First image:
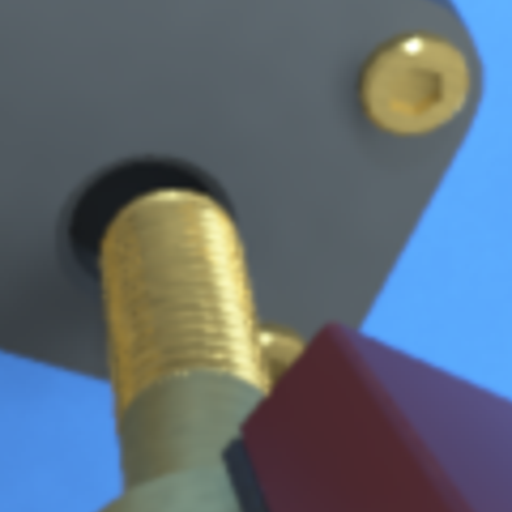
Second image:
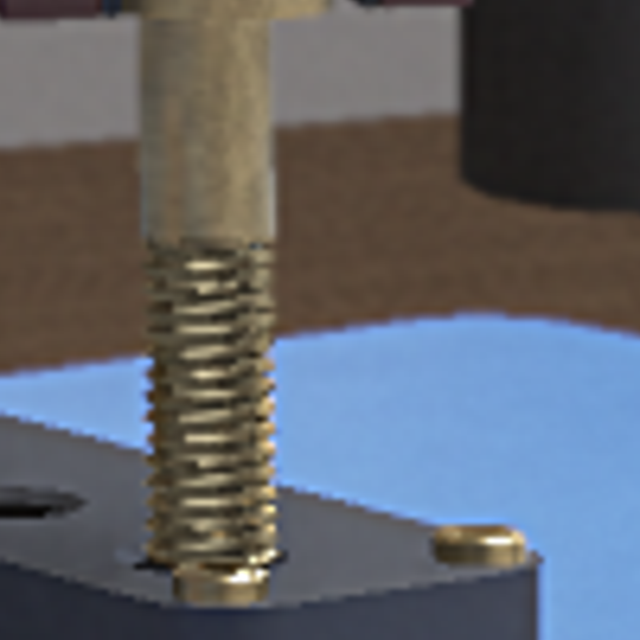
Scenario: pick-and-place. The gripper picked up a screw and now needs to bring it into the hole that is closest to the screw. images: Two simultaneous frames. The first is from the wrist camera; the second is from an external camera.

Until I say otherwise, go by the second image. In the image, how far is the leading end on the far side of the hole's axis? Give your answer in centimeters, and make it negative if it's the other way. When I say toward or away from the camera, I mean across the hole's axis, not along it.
-0.18
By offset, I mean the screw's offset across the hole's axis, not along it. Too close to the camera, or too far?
Too close.
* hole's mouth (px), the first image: [145, 235]
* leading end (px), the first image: [169, 248]
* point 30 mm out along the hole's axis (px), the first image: [178, 473]
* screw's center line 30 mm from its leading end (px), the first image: [205, 489]
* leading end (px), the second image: [212, 559]
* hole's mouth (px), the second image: [199, 556]
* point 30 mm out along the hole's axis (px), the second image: [195, 154]
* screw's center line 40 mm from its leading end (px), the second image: [204, 18]
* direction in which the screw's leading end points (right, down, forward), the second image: [-0.04, 0.96, 0.28]
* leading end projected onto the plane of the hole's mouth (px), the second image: [212, 561]
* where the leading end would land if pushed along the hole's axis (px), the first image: [169, 247]
